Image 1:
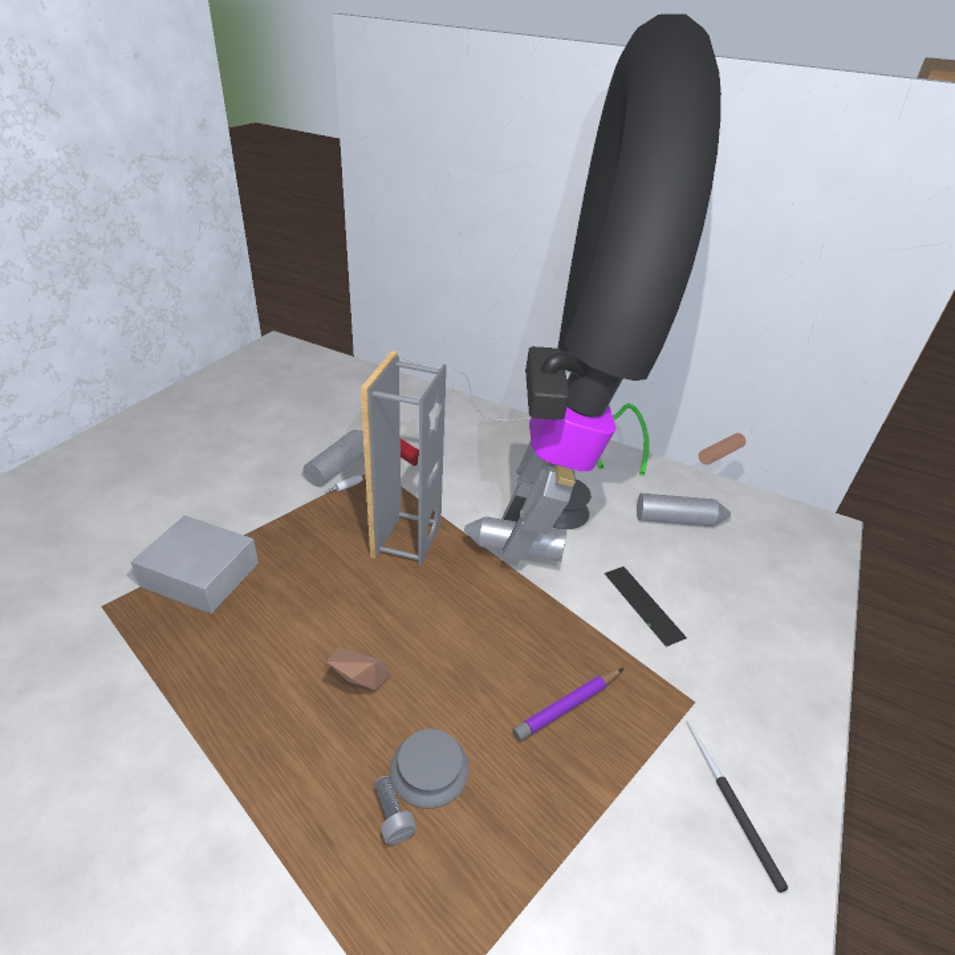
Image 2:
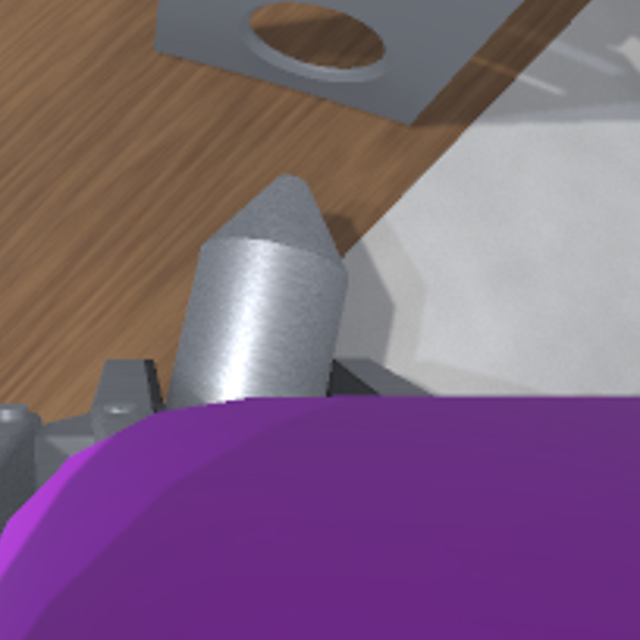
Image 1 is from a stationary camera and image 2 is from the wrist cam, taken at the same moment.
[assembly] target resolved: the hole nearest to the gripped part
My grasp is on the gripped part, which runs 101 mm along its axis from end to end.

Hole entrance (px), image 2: (315, 44)
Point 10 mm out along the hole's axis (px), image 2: (305, 83)
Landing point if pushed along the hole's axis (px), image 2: (326, 42)
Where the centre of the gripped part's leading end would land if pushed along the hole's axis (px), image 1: (433, 520)
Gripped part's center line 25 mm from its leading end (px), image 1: (489, 532)
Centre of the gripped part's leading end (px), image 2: (292, 181)
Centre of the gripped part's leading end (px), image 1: (465, 528)
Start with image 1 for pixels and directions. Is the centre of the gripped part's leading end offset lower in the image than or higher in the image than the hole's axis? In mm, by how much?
3.3 mm higher
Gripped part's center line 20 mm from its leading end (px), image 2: (273, 271)
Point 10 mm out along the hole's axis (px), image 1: (441, 526)
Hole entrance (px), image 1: (432, 523)
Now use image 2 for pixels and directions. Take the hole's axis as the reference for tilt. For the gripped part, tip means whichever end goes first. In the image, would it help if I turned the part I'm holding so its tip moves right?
Yes
